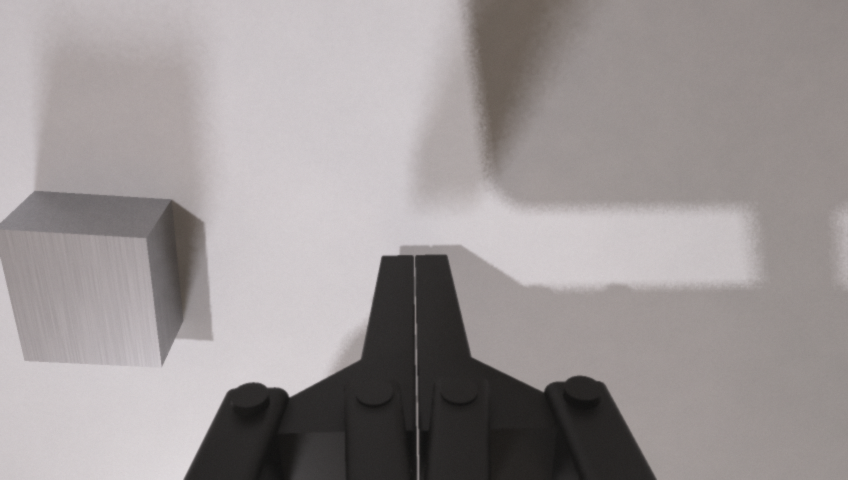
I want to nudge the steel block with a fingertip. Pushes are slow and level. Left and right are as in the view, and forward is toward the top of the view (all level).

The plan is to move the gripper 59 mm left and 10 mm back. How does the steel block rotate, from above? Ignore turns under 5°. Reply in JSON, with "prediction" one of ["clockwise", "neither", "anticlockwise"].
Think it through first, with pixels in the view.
The push goes from [414, 280] to [85, 332].
In the view, it goes mostly left.
The center of mass is at [98, 279].
The push's line passes below the center of mass.
Pushing left, below the center of mass, turns it clockwise.
Answer: {"prediction": "clockwise"}
